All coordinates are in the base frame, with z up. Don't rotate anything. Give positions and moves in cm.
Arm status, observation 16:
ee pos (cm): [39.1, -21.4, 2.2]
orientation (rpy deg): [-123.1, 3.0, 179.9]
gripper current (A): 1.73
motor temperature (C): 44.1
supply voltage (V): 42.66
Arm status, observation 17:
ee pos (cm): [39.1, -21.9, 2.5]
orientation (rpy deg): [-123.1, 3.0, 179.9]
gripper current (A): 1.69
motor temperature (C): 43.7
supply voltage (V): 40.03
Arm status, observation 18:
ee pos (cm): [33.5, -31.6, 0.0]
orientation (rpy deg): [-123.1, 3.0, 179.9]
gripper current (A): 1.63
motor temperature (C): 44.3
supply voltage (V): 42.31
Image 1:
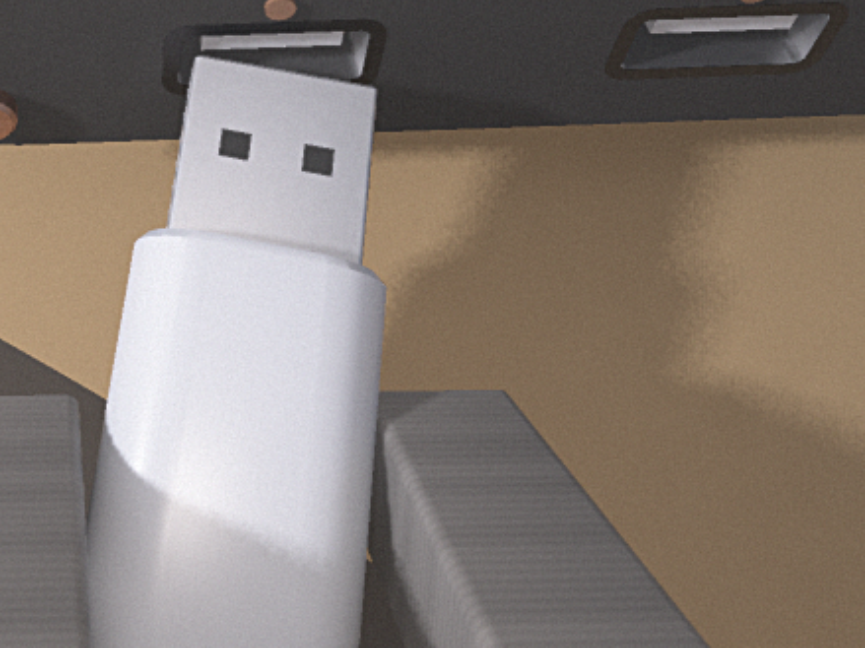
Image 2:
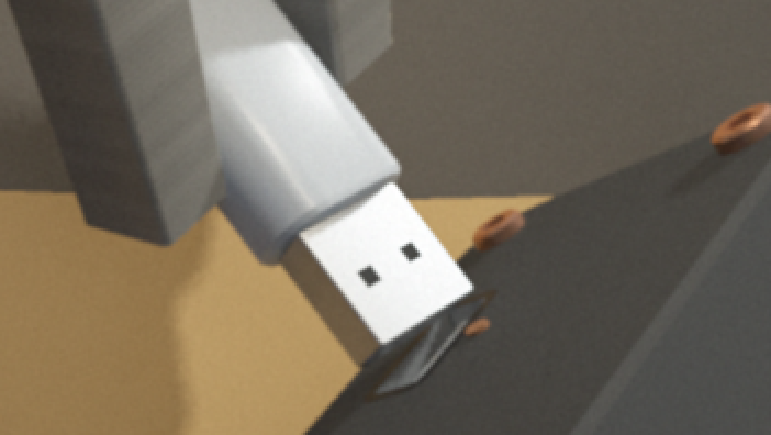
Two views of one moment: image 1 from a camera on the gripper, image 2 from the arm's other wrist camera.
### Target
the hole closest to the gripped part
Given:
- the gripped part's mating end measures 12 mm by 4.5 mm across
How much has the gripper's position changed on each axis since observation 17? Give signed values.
[-5.6, -9.7, -2.5]
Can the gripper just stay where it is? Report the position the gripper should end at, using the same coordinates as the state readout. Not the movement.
[33.5, -31.6, 0.0]
